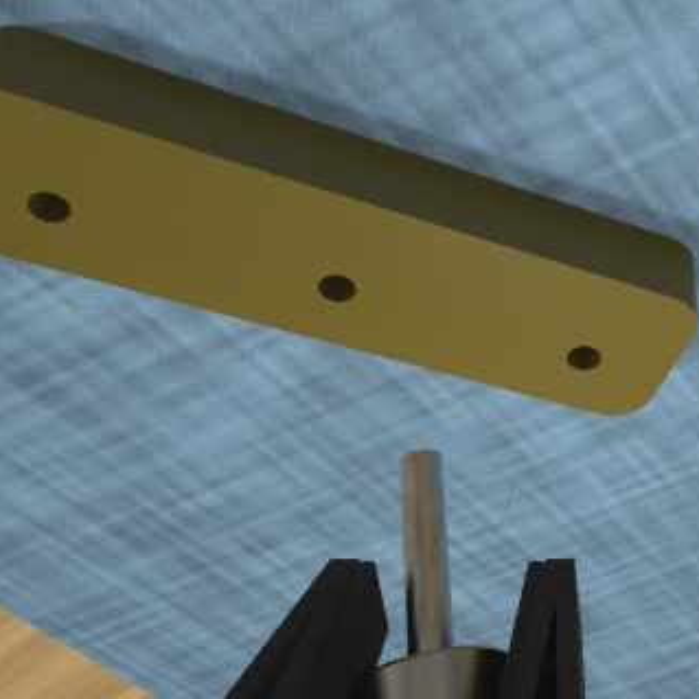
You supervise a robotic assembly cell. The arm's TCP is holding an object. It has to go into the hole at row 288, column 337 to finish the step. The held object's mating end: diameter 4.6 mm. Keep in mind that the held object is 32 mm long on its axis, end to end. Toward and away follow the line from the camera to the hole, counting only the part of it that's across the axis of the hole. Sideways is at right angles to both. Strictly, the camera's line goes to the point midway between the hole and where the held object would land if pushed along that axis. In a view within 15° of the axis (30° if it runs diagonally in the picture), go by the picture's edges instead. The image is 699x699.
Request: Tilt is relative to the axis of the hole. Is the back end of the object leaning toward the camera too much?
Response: No

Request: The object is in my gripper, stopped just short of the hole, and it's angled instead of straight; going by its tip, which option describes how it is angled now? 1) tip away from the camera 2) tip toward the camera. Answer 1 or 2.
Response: 2

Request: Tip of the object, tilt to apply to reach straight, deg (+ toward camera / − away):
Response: -12°

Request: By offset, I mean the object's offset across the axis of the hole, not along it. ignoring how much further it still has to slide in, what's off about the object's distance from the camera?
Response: it's too close

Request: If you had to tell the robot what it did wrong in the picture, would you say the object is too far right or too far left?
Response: I'd say it's too far right.

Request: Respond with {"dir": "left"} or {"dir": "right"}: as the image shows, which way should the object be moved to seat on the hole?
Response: {"dir": "left"}

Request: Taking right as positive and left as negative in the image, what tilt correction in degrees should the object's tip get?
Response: 14°
